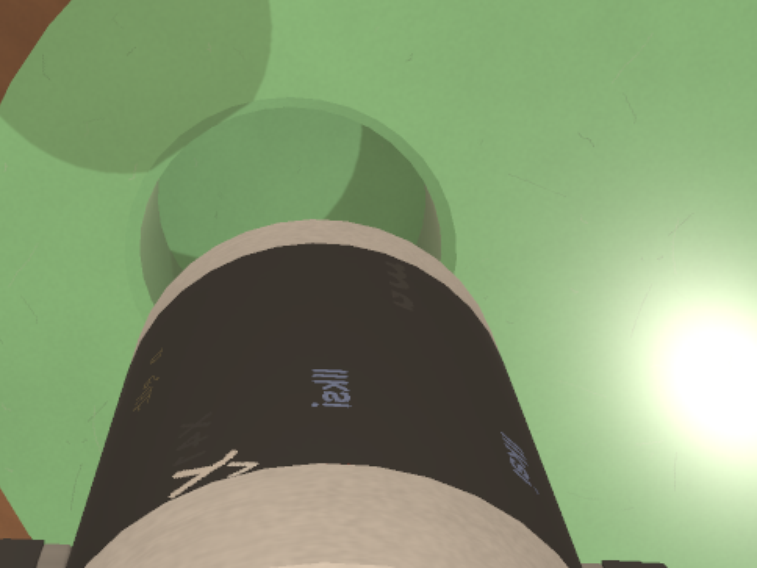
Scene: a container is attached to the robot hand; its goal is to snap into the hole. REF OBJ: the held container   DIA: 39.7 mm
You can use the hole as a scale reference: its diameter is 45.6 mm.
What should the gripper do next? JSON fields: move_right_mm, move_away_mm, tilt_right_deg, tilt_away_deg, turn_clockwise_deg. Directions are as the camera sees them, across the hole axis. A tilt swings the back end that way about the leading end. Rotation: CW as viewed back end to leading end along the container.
{"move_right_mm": -3.2, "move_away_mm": 4.2, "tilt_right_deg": 0, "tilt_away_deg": 1, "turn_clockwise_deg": 0}
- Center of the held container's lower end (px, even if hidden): [315, 383]
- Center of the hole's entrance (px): [290, 258]
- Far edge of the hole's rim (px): [290, 392]
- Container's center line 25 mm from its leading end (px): [319, 522]
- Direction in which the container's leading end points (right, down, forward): [0.00, -0.31, 0.95]
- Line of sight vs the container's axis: 28.4°
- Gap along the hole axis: 45 mm
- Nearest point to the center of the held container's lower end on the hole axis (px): [286, 417]
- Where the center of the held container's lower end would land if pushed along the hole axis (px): [311, 231]
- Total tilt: 1.1°
